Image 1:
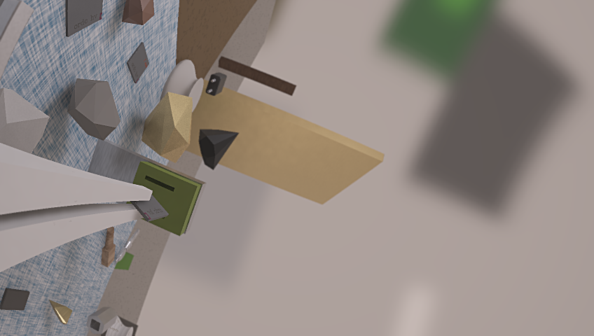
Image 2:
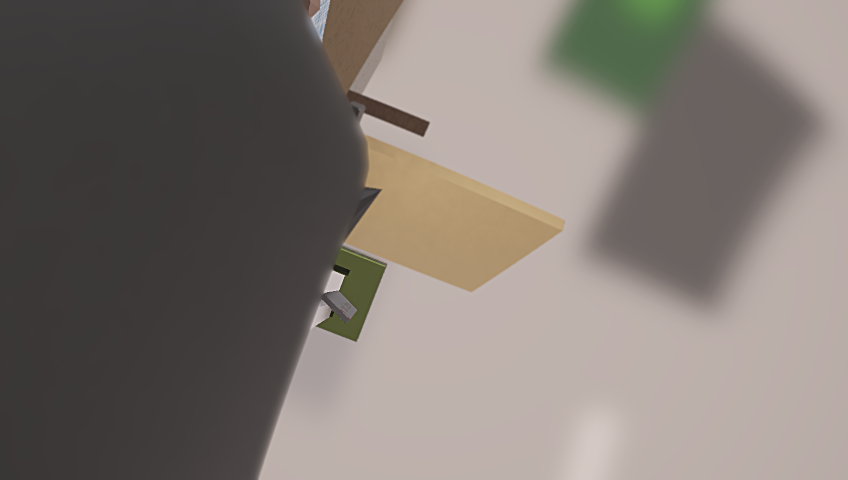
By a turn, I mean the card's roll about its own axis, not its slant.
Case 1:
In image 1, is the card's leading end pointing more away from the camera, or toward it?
Away

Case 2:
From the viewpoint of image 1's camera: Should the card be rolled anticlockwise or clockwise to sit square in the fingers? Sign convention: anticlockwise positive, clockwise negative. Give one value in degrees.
+24

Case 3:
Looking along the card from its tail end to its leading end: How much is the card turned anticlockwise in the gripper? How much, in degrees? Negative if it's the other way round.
-24

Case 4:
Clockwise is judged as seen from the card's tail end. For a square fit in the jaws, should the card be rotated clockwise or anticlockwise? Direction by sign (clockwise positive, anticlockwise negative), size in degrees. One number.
-24
